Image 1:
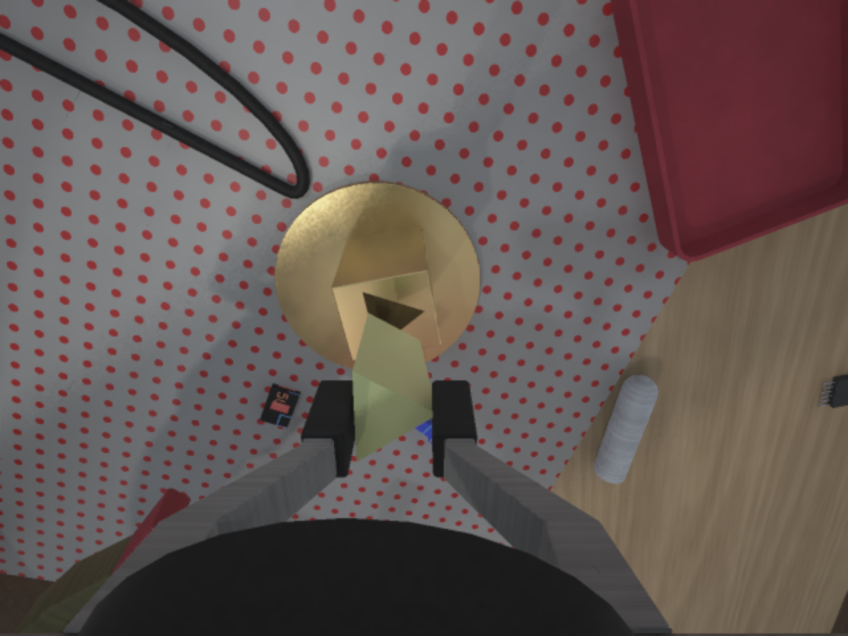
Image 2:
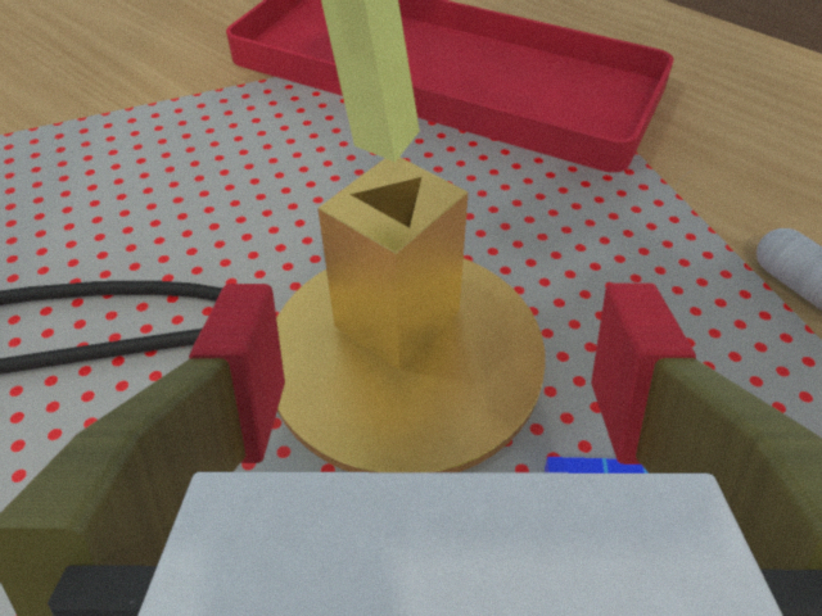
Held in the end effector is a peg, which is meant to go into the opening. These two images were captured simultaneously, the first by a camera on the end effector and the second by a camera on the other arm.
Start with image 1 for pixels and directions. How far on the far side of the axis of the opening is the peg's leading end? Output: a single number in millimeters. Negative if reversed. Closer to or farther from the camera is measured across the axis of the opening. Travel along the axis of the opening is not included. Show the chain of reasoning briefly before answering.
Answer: Image 1: tip at [386, 341], opening at [388, 317]
Image 2: tip at [389, 146], opening at [393, 199]
Let g be the gap along the axis, d the offset away from image 1's camera, and s the offset to the right in image 1
s ≈ -0.3 mm
In image 1 it looks 8.7 mm out along the axis: 0.45 g + 0.89 d = 8.7
In image 2 it looks 16.6 mm out along the axis: 0.76 g - 0.54 d + 0.36 s = 16.6
Solving: g = 21.3 mm, d = -1.0 mm
Answer: -1.0
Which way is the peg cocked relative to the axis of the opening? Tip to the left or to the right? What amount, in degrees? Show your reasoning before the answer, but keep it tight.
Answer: Tip at [386, 341]
50 mm back along its center line: [383, 386]
If it were straight, that would be at [381, 430]
The difference has a component of 0.2 px to the right
At about 3.69 px/mm, that's 0.2 / 3.69 = 0.1 mm
Its back end leans asin(0.1 / 50) = 0° that way
Answer: 0°
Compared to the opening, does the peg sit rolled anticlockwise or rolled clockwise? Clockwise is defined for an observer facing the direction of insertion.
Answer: Clockwise
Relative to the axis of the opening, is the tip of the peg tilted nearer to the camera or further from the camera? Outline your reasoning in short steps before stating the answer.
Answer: Tip at [386, 341]
50 mm back along its center line: [383, 386]
If it were straight, that would be at [381, 430]
The difference has a component of 40.0 px nearer to the camera
At about 2.98 px/mm, that's 40.0 / 2.98 = 13.4 mm
Its back end leans asin(13.4 / 50) = 16° that way, so its tip points further from the camera
Answer: Further
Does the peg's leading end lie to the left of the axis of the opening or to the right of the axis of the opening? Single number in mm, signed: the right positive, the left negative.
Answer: -0.3
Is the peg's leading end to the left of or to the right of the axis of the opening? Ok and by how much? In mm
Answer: Left, 0.3 mm
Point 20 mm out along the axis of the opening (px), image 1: [387, 341]
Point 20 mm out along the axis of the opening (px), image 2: [392, 150]
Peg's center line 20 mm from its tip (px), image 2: [377, 84]
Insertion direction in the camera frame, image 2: [0.00, 0.65, 0.76]
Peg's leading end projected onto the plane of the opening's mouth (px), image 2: [391, 197]
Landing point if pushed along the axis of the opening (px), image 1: [387, 315]
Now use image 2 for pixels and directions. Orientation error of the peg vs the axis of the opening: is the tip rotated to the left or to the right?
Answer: Right
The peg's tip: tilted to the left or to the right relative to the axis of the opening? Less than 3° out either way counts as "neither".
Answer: Right
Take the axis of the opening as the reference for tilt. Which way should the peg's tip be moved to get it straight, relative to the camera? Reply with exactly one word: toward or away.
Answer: away
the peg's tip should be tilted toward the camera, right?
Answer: no
